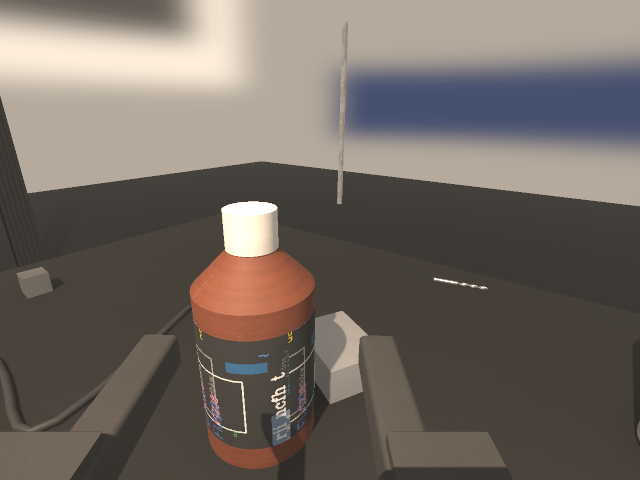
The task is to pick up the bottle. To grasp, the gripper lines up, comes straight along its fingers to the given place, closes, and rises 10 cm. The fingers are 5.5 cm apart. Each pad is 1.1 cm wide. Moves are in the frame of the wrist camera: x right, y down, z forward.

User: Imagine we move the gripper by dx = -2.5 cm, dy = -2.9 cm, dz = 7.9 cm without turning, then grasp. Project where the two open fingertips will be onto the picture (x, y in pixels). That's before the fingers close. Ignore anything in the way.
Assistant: (191, 249) and (295, 249)

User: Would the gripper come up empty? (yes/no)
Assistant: no

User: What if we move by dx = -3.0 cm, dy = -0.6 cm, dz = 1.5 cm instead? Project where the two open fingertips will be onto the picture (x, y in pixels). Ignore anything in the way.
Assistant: (112, 320) and (269, 320)

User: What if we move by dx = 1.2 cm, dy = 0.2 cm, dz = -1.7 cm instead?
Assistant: (201, 376) and (412, 377)

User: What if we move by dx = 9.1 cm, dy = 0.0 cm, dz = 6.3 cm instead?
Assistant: (418, 308) and (529, 309)

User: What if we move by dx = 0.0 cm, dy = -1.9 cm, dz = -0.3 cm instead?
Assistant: (176, 290) and (359, 291)
